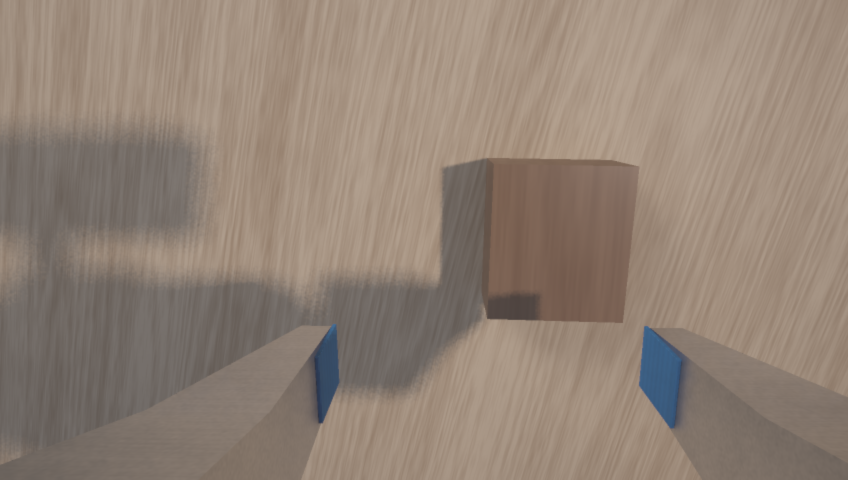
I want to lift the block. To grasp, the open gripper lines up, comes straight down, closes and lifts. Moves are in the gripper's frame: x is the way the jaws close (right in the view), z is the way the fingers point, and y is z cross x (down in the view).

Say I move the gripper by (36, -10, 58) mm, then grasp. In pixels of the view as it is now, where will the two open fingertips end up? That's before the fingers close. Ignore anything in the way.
(474, 254) and (688, 254)

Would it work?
Yes.

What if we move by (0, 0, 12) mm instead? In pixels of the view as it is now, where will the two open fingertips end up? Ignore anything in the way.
(347, 333) and (623, 335)

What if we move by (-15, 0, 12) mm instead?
(291, 332) and (565, 334)

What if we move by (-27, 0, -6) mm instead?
(217, 363) and (528, 365)
